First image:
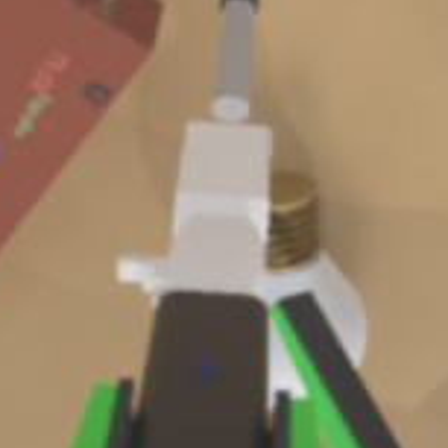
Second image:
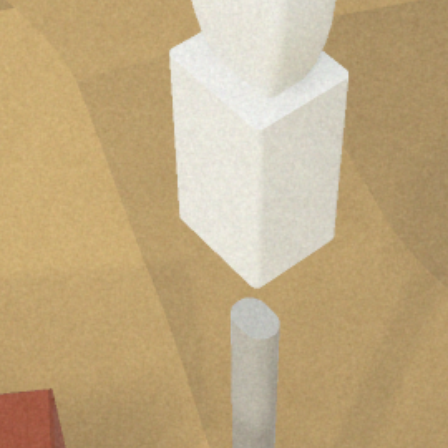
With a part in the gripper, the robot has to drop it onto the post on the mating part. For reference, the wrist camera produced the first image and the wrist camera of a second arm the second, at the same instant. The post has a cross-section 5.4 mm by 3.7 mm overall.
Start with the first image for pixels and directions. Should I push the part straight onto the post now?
Yes. It's lined up and straight, so push it straight on.
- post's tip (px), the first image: [230, 109]
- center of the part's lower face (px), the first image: [226, 154]
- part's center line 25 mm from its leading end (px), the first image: [218, 254]
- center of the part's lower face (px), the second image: [256, 227]
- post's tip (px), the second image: [255, 318]
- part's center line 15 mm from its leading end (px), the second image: [257, 106]
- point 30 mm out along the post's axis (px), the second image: [258, 96]
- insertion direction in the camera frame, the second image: [0.00, 0.59, 0.81]
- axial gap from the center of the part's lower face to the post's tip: 13.9 mm
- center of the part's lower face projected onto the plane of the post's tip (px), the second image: [255, 318]
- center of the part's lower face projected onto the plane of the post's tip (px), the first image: [230, 109]
